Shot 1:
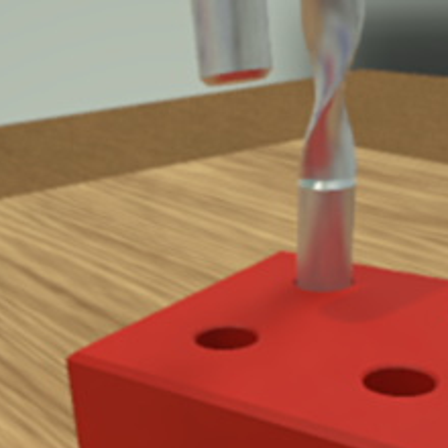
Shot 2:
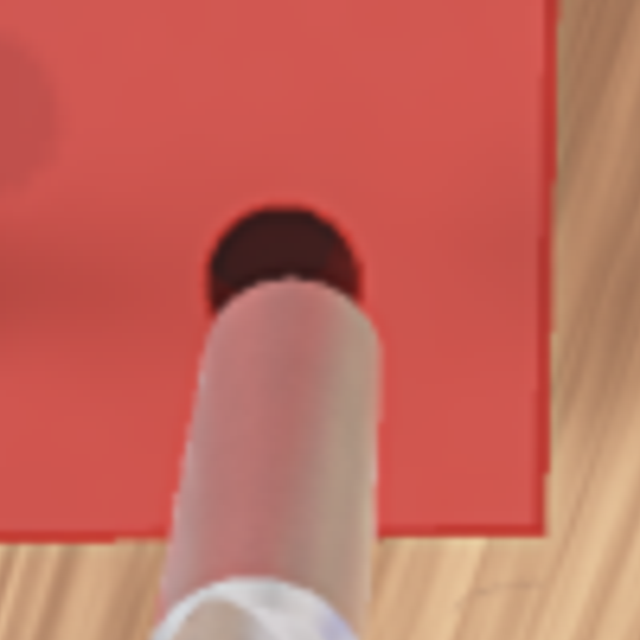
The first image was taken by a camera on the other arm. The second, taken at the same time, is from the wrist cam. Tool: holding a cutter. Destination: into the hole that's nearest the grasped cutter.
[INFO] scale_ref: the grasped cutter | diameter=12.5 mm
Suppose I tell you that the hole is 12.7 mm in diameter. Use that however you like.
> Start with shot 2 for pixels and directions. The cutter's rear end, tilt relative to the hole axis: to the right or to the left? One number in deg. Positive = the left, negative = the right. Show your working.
Leading end at (293, 356)
30 mm back along its center line: (272, 531)
If it were straight, that would be at (320, 451)
The difference has a component of 48.3 px to the left
At about 16.14 px/mm, that's 48.3 / 16.14 = 3.0 mm
Its rear end leans asin(3.0 / 30) = 6° that way, so its leading end points to the right
So: +6
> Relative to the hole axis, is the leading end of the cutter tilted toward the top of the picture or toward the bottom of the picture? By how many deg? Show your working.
Leading end at (293, 356)
30 mm back along its center line: (272, 531)
If it were straight, that would be at (320, 451)
The difference has a component of 81.3 px toward the bottom of the picture
At about 15.7 px/mm, that's 81.3 / 15.7 = 5.2 mm
Its rear end leans asin(5.2 / 30) = 10° that way, so its leading end points toward the top of the picture
So: Up, 10°
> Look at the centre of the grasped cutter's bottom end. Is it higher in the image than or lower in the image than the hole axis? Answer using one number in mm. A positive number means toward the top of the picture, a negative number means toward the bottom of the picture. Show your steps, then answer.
Leading end at (293, 356), hole at (282, 282)
Gap along the axis ≈ 45.9 mm
Pushed straight in, it lands at (262, 250)
Its miss has a component of 32.4 px toward the top of the picture
Scale that way ≈ 11.78 px/mm
Offset = 32.4 / 11.78 = 2.8 mm
So: +2.8
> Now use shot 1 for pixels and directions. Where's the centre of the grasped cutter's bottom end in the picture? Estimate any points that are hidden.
(236, 82)
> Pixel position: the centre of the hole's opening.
(226, 336)
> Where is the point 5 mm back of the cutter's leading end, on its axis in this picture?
(233, 49)
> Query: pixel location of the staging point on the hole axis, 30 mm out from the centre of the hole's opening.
(221, 180)
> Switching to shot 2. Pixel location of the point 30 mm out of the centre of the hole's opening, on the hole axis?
(304, 351)
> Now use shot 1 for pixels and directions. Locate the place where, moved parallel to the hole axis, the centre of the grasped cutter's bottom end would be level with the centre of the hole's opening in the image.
(242, 336)
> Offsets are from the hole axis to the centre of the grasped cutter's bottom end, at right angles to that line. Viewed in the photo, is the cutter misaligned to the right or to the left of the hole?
Right
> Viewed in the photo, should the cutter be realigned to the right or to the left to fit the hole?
Left
